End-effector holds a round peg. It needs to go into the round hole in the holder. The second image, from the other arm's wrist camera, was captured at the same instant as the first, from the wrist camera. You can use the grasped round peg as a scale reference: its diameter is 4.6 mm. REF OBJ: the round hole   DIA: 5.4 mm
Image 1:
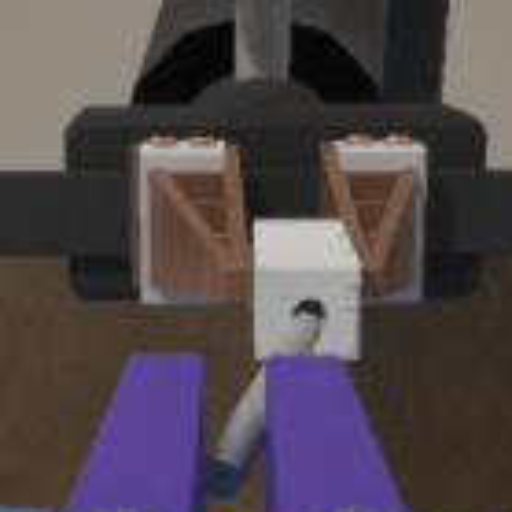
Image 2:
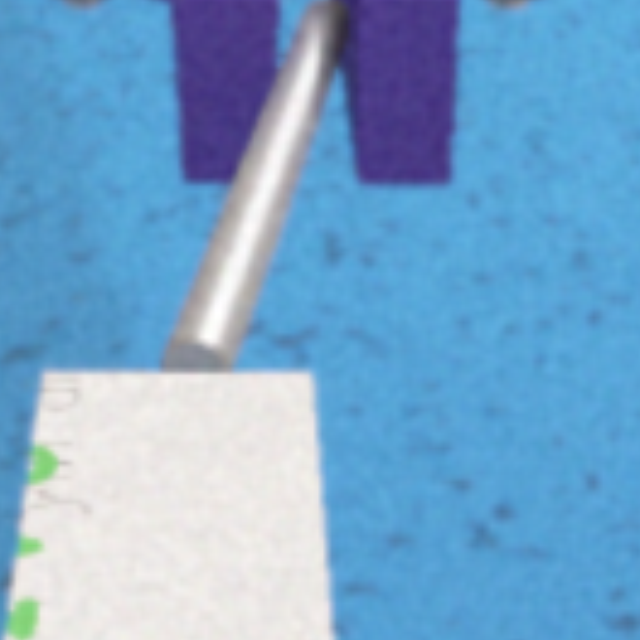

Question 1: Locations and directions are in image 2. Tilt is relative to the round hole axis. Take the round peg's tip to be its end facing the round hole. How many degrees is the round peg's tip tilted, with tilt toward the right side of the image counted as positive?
-10°
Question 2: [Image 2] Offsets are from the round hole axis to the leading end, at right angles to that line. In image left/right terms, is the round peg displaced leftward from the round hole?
No
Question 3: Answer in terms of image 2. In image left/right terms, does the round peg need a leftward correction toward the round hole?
Yes
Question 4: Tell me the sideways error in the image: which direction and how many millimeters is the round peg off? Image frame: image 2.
Right, 1.1 mm
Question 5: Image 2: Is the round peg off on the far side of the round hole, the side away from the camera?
No
